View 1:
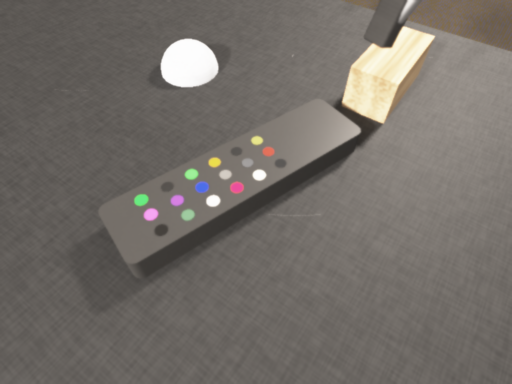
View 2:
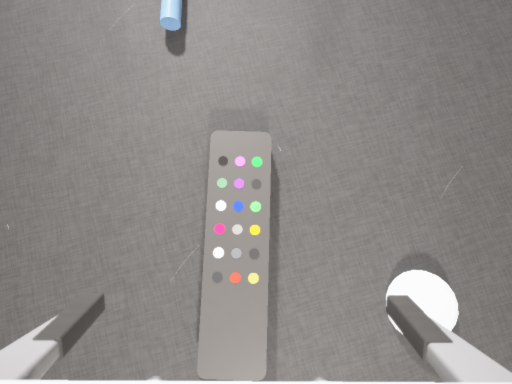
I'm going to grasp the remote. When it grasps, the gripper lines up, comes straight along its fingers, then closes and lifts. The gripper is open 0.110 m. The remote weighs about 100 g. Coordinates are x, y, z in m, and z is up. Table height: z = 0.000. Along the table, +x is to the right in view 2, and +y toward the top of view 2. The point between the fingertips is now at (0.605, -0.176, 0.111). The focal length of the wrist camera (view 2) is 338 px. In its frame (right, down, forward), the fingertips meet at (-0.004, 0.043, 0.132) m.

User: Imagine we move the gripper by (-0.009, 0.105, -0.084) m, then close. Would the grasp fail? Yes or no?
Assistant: Yes

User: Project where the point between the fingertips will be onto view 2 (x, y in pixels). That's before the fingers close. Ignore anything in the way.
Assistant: (236, 127)

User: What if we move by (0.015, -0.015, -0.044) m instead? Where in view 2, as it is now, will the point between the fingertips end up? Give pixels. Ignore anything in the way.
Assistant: (277, 321)
